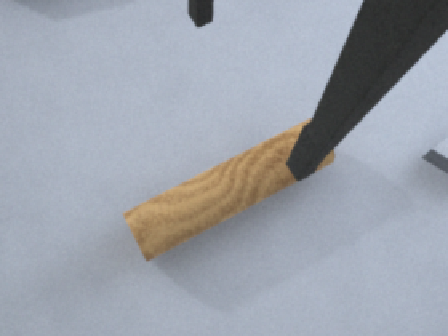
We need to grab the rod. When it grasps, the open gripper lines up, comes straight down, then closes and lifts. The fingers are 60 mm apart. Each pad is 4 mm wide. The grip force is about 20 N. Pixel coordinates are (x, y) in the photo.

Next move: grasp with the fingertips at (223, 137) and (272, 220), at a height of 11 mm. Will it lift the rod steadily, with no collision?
Yes.
